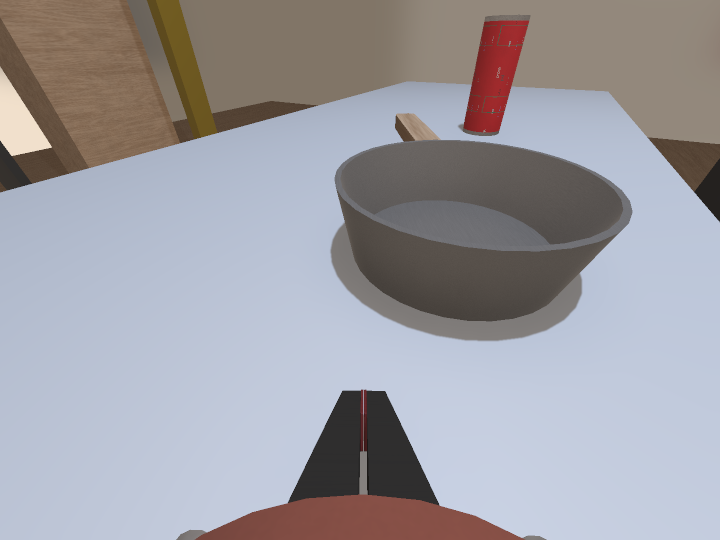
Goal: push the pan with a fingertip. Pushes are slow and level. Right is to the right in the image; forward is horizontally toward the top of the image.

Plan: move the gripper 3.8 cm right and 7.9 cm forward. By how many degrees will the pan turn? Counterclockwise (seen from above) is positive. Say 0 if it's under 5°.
0
